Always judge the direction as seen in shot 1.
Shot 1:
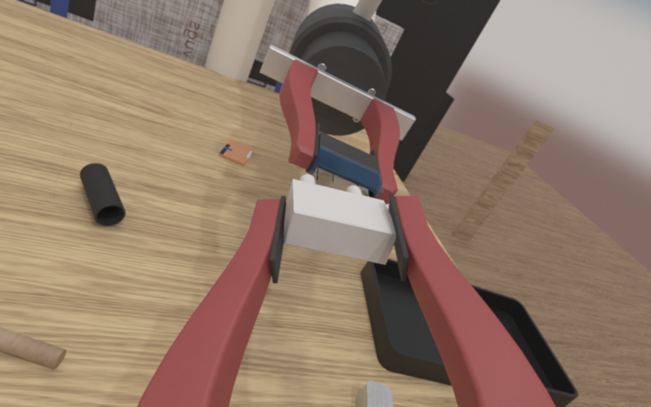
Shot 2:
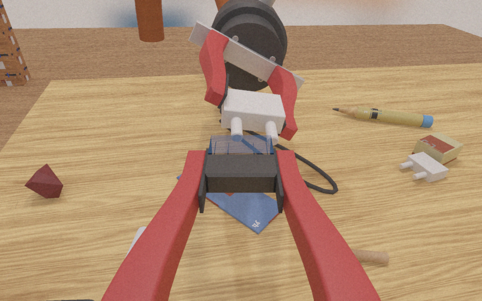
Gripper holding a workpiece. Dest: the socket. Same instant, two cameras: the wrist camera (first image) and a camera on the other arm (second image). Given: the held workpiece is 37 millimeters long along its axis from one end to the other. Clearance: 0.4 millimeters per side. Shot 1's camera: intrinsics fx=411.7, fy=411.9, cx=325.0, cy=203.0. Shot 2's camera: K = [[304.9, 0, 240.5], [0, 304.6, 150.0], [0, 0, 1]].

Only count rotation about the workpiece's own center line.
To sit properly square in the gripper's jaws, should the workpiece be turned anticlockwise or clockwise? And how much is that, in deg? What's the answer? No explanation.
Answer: anticlockwise, 19°
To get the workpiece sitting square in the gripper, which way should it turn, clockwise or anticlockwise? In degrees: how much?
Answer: anticlockwise, 19°
